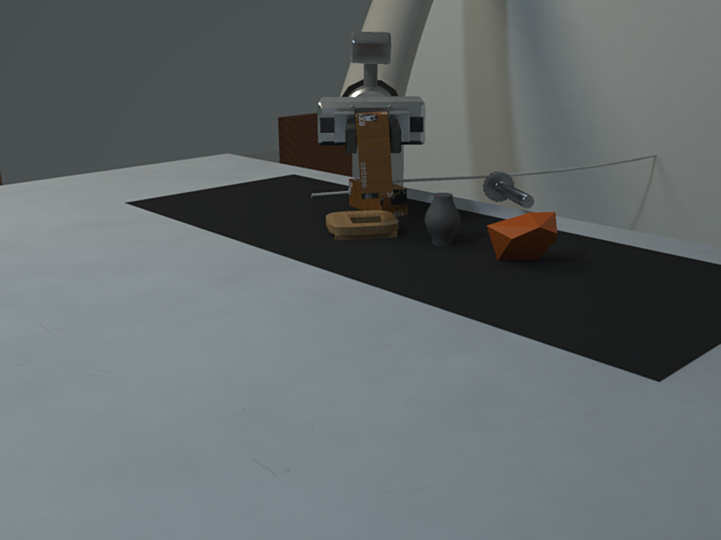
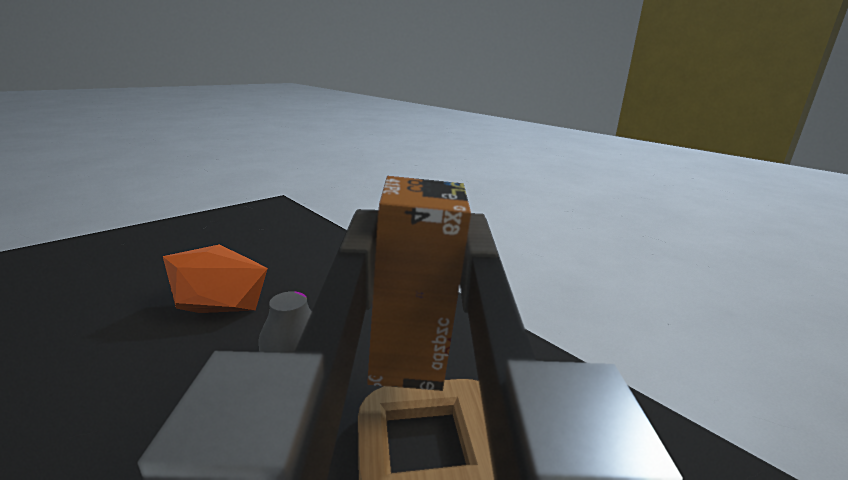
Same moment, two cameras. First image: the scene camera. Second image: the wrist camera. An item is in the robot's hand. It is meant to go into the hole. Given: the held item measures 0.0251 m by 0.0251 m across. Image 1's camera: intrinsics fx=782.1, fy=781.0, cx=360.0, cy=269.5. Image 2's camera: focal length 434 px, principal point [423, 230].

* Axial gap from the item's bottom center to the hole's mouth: 21.4 mm
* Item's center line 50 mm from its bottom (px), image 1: [372, 132]
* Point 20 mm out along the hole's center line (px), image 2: [427, 387]
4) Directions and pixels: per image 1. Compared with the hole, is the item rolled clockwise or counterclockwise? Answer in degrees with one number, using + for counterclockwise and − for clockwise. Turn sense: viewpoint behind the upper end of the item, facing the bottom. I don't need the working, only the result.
-9
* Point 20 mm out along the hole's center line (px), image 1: [367, 194]
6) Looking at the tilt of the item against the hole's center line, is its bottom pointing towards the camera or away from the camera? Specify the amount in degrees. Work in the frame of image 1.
Towards, 1°
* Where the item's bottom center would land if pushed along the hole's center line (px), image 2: [405, 408]
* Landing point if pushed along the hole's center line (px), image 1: [377, 221]
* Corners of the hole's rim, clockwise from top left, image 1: [349, 215], [380, 213], [386, 221], [354, 222]
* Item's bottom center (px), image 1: [377, 195]
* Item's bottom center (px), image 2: [406, 362]
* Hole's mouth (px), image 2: [425, 431]
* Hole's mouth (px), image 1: [367, 218]
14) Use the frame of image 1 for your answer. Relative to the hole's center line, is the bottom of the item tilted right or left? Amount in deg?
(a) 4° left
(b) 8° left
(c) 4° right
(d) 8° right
c
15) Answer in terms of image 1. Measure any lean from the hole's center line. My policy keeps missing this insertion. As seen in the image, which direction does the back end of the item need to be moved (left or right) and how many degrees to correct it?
Right, 4 degrees
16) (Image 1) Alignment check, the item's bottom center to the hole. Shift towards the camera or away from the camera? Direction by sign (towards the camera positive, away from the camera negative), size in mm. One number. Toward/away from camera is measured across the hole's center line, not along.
-10.5
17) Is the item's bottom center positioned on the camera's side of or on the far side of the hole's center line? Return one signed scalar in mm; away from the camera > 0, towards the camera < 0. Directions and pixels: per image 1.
-10.5
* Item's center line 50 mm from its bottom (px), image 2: [420, 236]
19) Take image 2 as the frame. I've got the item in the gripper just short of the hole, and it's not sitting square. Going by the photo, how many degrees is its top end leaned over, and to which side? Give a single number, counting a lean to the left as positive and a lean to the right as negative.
-4°
